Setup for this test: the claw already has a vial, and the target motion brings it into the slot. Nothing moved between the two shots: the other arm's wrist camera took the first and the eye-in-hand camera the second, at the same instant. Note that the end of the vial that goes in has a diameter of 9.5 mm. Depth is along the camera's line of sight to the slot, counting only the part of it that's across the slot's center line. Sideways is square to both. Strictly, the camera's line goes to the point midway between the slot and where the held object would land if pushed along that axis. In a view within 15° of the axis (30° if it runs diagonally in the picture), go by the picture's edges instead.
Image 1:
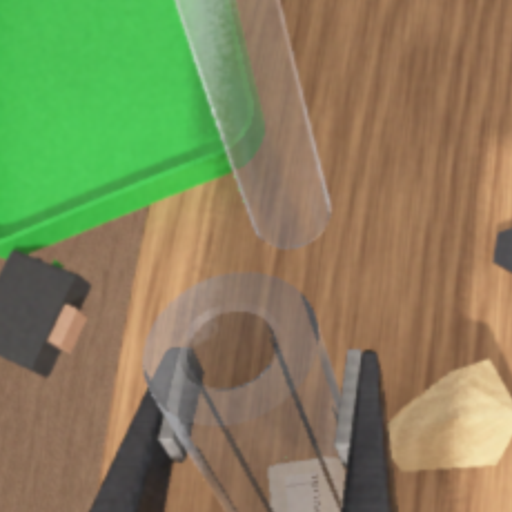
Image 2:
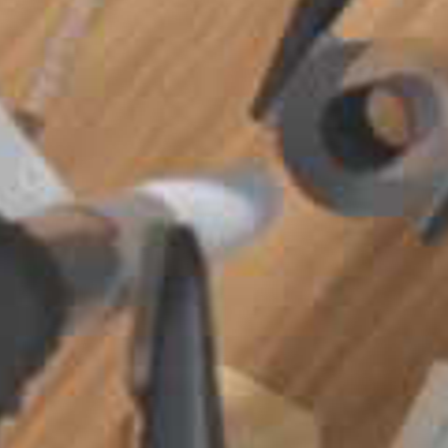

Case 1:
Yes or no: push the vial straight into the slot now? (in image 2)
No. Swing the vial's tail end 2° down in the image, pivoting on its tip. Shift the vial 14 mm right and 8 mm up in the image. Then slide it straight in.
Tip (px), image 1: (293, 219)
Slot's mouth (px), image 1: (229, 345)
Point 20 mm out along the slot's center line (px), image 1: (180, 232)
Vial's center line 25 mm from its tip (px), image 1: (246, 64)
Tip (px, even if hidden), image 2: (243, 200)
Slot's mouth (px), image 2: (363, 130)
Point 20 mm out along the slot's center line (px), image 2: (337, 143)
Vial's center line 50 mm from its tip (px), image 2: (140, 240)
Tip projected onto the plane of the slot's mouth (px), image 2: (252, 195)
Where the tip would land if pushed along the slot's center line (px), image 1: (301, 248)
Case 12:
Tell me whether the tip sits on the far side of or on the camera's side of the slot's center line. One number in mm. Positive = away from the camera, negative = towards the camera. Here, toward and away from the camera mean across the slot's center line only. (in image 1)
+10
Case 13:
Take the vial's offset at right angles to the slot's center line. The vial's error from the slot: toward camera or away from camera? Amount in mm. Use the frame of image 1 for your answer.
Away from camera, 10 mm.
